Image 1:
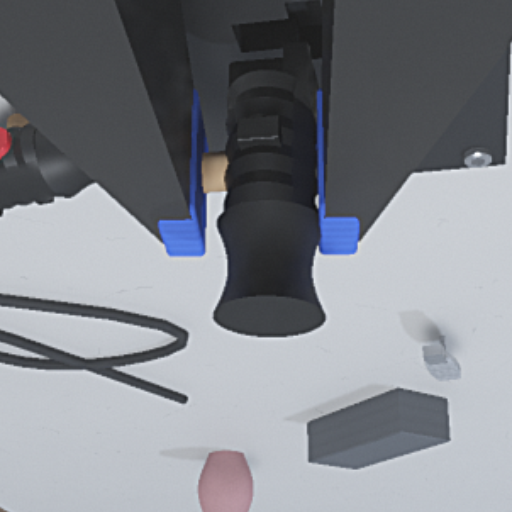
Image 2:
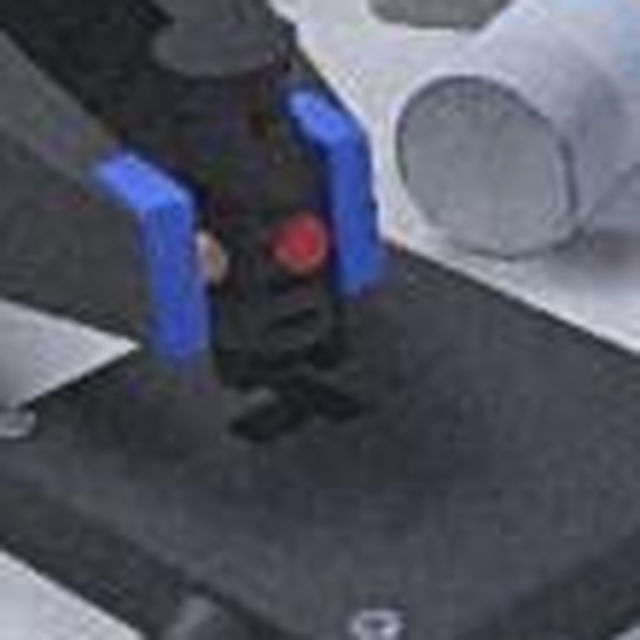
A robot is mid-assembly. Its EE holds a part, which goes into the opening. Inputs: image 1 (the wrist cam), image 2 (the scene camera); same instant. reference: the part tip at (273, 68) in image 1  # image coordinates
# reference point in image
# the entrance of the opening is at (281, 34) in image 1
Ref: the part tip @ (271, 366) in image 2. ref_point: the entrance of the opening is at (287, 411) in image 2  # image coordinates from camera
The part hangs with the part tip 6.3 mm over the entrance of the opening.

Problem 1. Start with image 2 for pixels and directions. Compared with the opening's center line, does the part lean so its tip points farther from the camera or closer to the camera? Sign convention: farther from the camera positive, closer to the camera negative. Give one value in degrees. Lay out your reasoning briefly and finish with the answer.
Tip at (271, 366)
30 mm back along its center line: (238, 128)
If it were straight, that would be at (240, 126)
The difference has a component of 1.7 px closer to the camera
At about 4.1 px/mm, that's 1.7 / 4.1 = 0.4 mm
Its tail end leans asin(0.4 / 30) = 1° that way, so its tip points farther from the camera
Answer: 1
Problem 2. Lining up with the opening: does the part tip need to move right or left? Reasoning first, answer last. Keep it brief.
Tip at (271, 366), opening at (287, 411)
Gap along the axis ≈ 6.3 mm
Pushed straight in, it lands at (277, 414)
Its miss has a component of 9.9 px left
Scale that way ≈ 8.89 px/mm
Offset = 9.9 / 8.89 = 1.1 mm
Answer: Right
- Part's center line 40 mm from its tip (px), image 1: (269, 315)
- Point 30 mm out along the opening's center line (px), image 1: (282, 208)
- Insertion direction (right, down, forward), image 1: [-0.02, -0.93, 0.37]
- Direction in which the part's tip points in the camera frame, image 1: [-0.01, -0.93, 0.36]
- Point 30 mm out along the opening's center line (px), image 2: (257, 174)
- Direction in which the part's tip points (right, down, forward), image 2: [0.10, 0.84, 0.53]
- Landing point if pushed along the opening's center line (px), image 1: (273, 34)
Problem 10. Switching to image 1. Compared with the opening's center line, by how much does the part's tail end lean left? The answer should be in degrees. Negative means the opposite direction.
1
